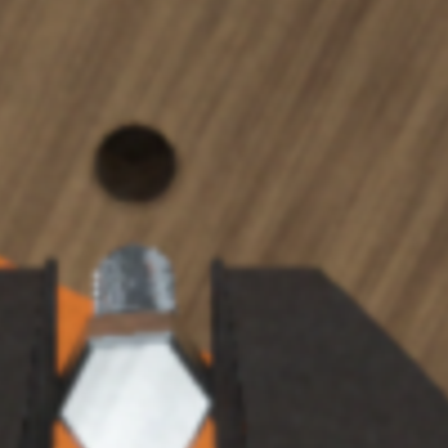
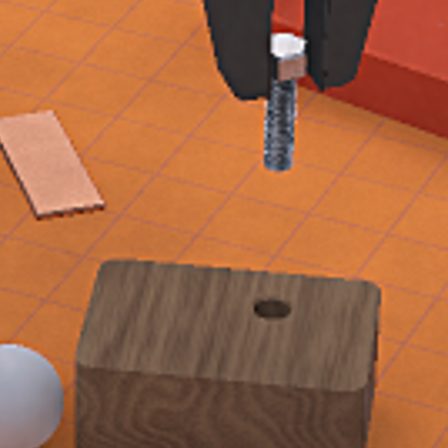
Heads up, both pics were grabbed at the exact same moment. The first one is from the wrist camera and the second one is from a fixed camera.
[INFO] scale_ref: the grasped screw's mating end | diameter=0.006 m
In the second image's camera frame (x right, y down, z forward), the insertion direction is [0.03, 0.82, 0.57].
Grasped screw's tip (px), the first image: [134, 280]
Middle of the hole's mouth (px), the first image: [135, 166]
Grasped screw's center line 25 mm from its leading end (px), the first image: [134, 395]
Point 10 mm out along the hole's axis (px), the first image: [135, 195]
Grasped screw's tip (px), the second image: [278, 164]
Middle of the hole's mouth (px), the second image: [272, 307]
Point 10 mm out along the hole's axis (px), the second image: [273, 266]
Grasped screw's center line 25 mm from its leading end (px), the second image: [282, 55]
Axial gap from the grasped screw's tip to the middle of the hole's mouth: 34.2 mm
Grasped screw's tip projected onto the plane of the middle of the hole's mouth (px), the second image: [272, 307]
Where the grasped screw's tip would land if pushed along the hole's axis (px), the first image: [134, 166]
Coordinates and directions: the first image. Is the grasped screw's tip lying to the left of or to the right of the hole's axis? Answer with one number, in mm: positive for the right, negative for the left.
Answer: -0.1
